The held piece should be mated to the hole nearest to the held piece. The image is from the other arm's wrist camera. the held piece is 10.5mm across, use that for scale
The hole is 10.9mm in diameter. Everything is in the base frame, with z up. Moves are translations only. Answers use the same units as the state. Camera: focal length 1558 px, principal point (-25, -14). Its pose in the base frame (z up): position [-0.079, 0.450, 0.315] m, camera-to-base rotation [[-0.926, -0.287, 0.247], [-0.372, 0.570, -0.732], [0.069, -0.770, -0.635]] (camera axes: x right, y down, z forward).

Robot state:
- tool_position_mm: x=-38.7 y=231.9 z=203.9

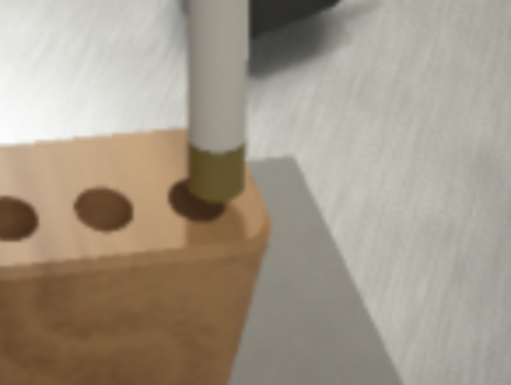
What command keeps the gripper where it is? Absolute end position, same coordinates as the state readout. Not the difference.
x=-38.7 y=231.9 z=203.9

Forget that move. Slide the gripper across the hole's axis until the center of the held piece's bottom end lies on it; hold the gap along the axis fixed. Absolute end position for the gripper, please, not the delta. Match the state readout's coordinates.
x=-35.8 y=232.5 z=203.9
